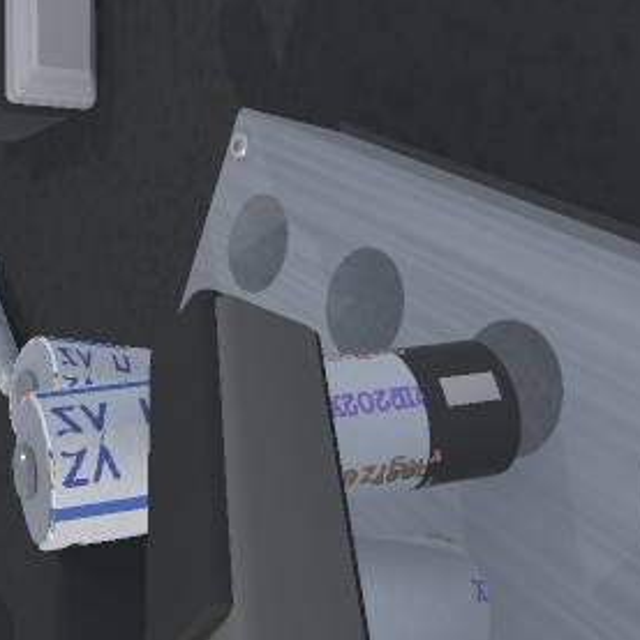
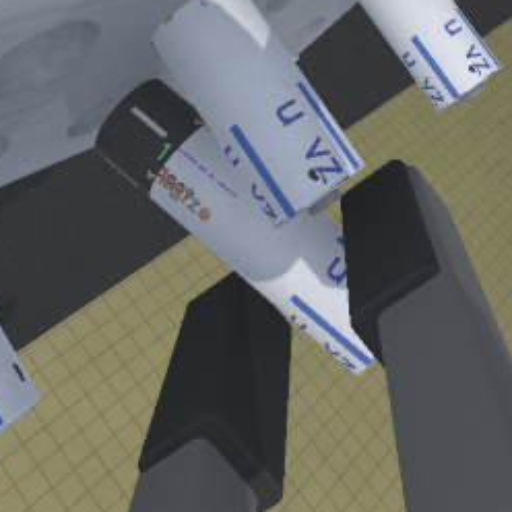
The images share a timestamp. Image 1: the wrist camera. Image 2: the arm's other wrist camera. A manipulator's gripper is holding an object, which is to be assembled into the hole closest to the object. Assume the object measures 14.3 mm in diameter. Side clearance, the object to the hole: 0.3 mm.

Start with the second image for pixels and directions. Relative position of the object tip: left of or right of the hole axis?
Right
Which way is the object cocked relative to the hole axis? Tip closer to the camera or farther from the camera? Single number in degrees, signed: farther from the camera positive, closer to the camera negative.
7
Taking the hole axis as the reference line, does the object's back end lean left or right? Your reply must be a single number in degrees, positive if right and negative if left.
16
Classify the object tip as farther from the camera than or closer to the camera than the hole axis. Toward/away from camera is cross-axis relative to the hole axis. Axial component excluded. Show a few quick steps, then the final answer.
The second image: tip at (128, 114), hole at (109, 110)
The first image: tip at (482, 406), hole at (507, 387)
Let g be the gap along the axis, d the offset away from the second image's camera, and s the offset to the right in the second image
s ≈ 2.0 mm
In the second image it looks 2.0 mm out along the axis: 0.97 g + 0.23 d = 2.0
In the first image it looks 2.3 mm across the axis (down is positive): -0.93 d + 0.37 s = 2.3
Solving: g = 2.5 mm, d = -1.7 mm
Final answer: Closer
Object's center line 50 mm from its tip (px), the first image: (31, 470)
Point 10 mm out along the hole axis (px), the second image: (144, 163)
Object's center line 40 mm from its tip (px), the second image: (332, 286)
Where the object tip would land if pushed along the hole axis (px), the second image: (119, 100)
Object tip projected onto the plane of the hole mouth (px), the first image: (498, 408)
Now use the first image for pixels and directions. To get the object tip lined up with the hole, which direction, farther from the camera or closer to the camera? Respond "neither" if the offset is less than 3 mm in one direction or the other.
neither
